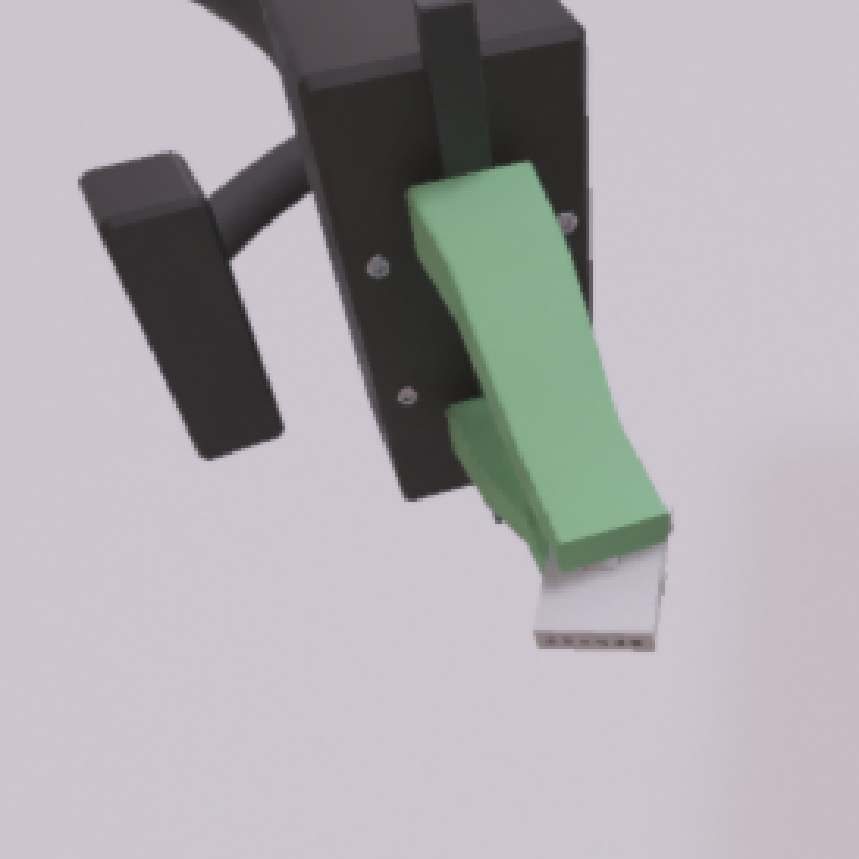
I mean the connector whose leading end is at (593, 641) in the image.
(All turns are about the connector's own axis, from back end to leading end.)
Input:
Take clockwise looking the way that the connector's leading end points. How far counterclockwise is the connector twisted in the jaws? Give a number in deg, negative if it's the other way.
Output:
-6
